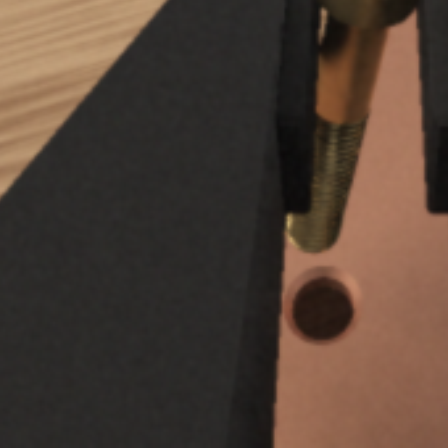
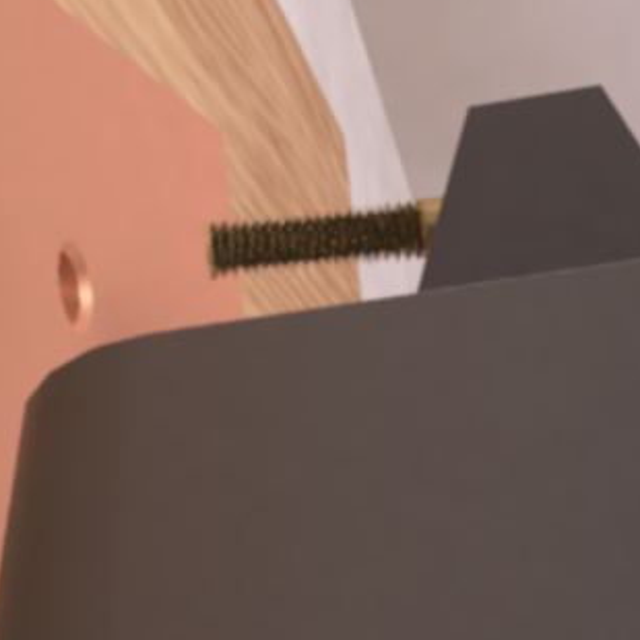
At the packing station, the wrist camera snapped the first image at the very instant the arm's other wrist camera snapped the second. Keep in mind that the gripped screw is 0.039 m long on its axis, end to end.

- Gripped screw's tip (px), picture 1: [312, 229]
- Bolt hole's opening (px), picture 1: [323, 304]
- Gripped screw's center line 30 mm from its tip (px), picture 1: [357, 26]
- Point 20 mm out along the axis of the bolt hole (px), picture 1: [317, 205]
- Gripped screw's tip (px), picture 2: [207, 250]
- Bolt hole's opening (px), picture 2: [75, 287]
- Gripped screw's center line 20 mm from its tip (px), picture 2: [418, 229]
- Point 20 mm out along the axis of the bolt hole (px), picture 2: [279, 255]
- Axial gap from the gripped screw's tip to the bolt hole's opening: 13.2 mm
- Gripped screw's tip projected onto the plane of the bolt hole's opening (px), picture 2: [74, 271]
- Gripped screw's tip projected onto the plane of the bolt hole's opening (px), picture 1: [316, 292]
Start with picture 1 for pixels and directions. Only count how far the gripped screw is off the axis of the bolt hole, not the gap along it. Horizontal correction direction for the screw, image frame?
right
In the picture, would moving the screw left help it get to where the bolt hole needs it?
No
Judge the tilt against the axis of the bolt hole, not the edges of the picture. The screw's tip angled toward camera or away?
toward
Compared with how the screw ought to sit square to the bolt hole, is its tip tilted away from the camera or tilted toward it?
Toward it
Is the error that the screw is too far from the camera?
Yes
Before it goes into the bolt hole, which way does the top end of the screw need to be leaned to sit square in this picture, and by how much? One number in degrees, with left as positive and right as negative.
10°
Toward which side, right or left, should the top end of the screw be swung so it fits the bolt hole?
left
